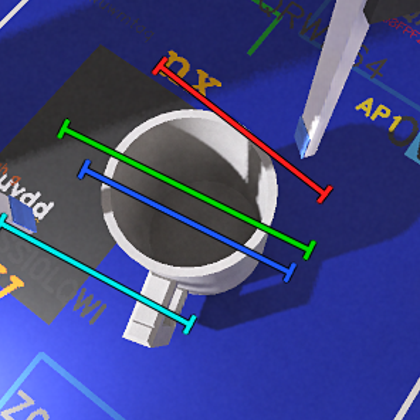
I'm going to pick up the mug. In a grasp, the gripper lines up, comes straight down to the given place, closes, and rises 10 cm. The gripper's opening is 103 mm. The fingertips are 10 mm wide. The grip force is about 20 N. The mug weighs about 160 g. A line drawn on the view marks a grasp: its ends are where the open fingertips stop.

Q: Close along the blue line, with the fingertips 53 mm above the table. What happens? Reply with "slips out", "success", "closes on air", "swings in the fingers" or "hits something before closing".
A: success
